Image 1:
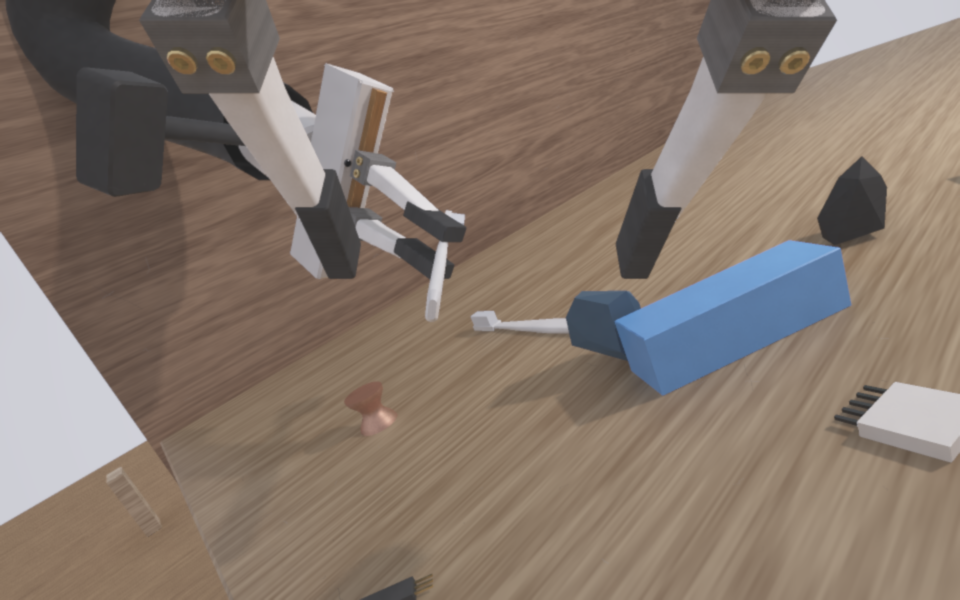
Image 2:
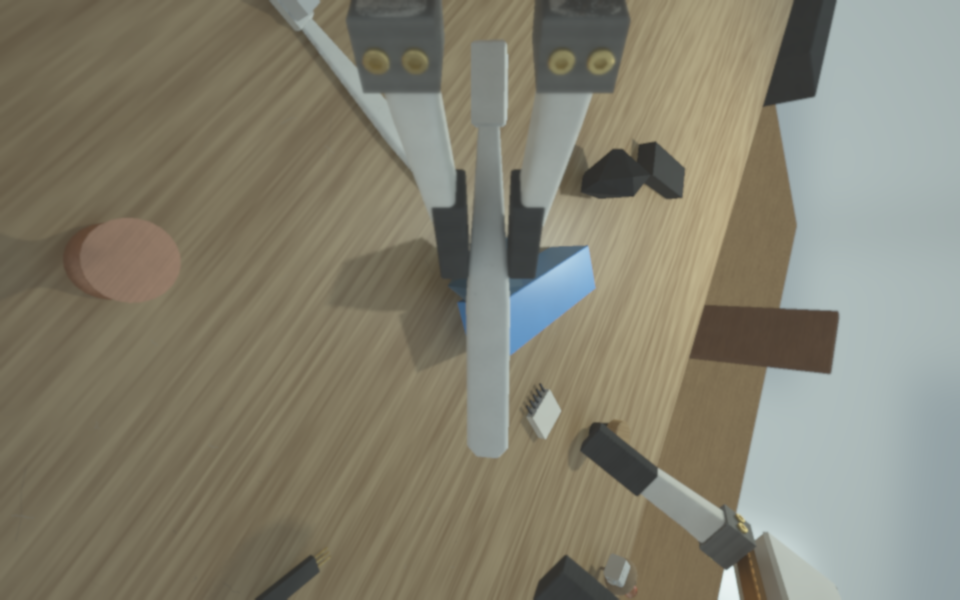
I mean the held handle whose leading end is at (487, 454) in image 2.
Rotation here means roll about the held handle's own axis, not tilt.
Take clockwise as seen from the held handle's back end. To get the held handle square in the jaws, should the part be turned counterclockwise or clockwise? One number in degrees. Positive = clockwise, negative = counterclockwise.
-10
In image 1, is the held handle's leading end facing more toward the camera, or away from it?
toward
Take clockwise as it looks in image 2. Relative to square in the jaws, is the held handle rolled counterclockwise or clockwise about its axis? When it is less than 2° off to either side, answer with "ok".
clockwise
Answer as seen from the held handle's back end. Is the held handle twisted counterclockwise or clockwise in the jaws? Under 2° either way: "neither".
clockwise
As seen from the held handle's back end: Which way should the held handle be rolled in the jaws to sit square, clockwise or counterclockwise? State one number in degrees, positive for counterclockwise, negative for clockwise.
10
